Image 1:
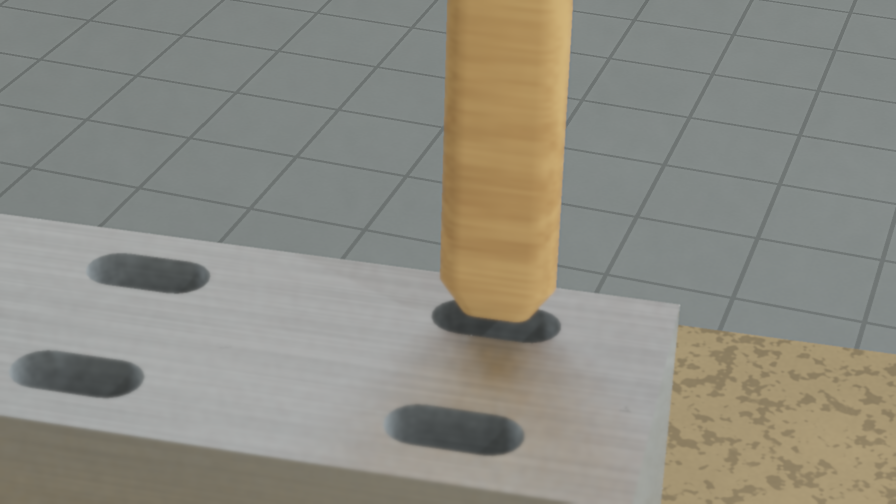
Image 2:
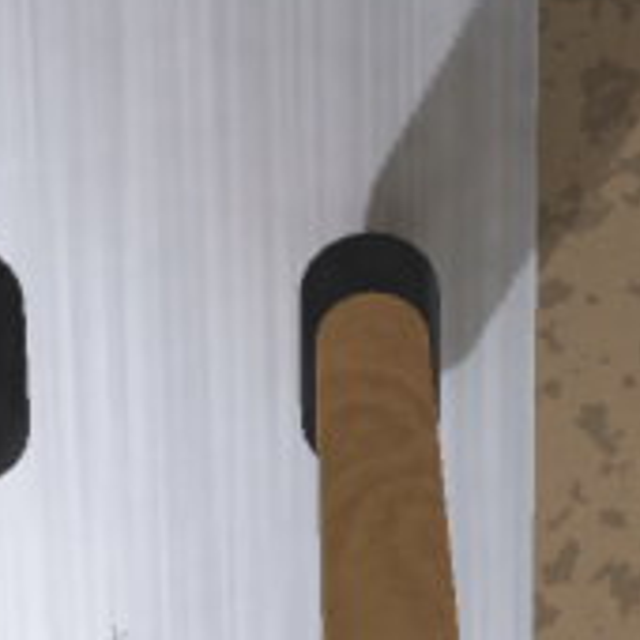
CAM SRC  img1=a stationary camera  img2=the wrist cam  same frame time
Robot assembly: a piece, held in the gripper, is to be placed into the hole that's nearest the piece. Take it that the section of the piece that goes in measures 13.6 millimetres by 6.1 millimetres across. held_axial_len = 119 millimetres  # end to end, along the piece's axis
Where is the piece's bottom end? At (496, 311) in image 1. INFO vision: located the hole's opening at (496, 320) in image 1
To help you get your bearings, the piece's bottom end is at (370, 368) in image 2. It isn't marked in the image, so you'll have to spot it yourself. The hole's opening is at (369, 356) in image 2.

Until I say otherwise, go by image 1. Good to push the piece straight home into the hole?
Yes. It's lined up and straight, so push it straight in.
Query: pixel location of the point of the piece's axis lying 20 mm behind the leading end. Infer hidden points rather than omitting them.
(503, 158)
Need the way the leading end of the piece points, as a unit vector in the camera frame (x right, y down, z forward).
[-0.02, 0.87, 0.49]
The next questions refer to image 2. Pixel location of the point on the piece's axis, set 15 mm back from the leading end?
(379, 518)
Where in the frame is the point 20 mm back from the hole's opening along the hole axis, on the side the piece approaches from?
(382, 560)
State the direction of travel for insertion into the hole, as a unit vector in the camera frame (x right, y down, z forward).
[-0.03, -0.27, 0.96]
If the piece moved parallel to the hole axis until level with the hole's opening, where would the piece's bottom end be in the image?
(369, 356)
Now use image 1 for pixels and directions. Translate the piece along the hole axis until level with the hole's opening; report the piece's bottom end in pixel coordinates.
(496, 320)
